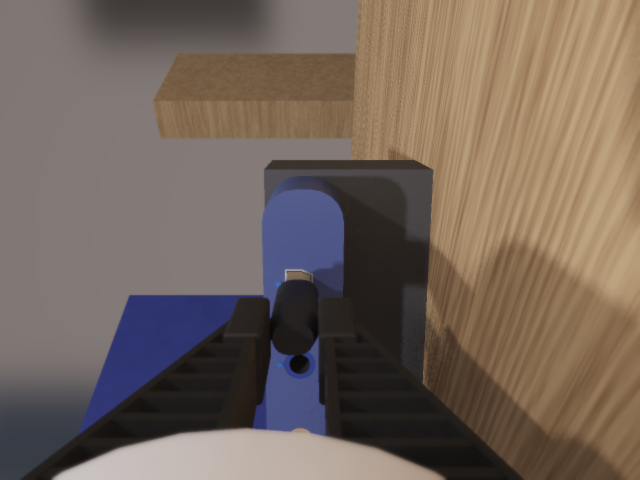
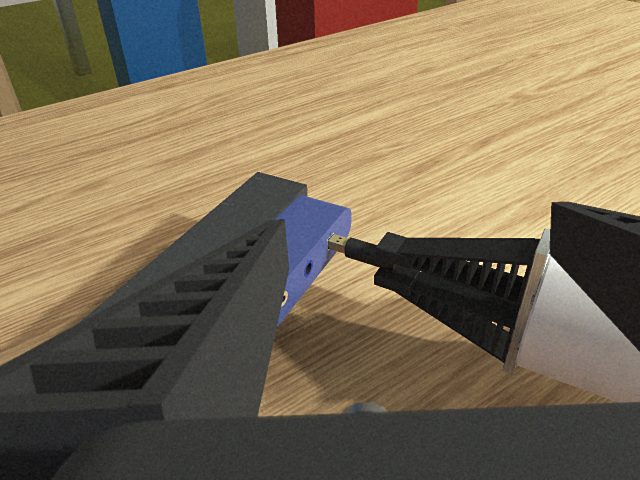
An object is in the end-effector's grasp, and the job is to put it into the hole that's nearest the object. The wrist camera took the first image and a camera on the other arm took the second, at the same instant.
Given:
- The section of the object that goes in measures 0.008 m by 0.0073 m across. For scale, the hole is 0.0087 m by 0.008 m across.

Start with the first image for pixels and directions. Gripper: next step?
It's lined up and straight, so guide it straight in.
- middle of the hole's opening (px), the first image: (299, 283)
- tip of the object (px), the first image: (298, 283)
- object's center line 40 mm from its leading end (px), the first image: (293, 333)
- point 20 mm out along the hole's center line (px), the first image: (296, 305)
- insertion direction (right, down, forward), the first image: [0.00, -0.23, 0.97]
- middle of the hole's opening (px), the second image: (330, 241)
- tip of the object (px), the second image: (330, 241)
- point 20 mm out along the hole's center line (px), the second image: (359, 250)
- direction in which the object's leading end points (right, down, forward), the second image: [-0.88, -0.27, 0.39]
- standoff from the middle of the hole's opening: 0.2 mm
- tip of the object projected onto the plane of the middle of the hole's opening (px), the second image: (330, 241)
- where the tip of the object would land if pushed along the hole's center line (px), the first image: (298, 283)
